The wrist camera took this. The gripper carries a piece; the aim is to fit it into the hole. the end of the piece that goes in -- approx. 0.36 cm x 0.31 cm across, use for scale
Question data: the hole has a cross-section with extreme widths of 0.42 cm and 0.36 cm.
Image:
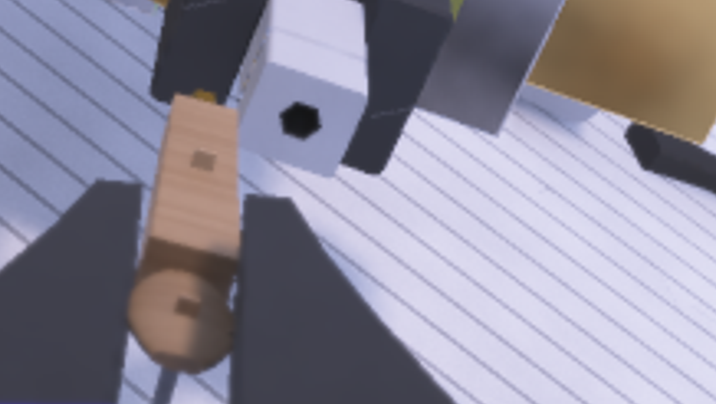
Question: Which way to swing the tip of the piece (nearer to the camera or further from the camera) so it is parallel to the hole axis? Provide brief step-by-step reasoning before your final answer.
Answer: If it were straight, the piece would be seen about 27° from end-on
It's seen about 17° from end-on
Its back end leans 27 - 17 = 10° nearer to the camera, so its tip points further from the camera
Answer: Nearer
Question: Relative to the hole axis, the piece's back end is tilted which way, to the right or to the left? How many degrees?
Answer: 1 degree right
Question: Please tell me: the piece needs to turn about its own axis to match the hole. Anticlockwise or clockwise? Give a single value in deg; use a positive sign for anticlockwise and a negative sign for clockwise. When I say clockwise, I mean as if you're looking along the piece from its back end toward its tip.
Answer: -5
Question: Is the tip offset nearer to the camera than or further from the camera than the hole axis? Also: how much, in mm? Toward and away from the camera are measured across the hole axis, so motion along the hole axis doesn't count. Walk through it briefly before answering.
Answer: Tip at [201, 105], hole at [300, 121]
Gap along the axis ≈ 0.4 mm
Pushed straight in, it lands at [202, 103]
Its miss has a component of 9.7 px nearer to the camera
Scale that way ≈ 8.73 px/mm
Offset = 9.7 / 8.73 = 1.1 mm
Answer: 1.1 mm nearer
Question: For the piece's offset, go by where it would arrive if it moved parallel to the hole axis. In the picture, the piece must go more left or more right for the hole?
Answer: More right
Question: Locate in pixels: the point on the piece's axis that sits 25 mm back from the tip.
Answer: [193, 189]
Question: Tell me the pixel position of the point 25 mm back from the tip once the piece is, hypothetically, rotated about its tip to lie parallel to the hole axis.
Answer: [185, 232]
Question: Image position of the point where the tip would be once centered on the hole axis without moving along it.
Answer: [300, 122]
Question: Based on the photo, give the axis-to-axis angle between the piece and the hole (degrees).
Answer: 10
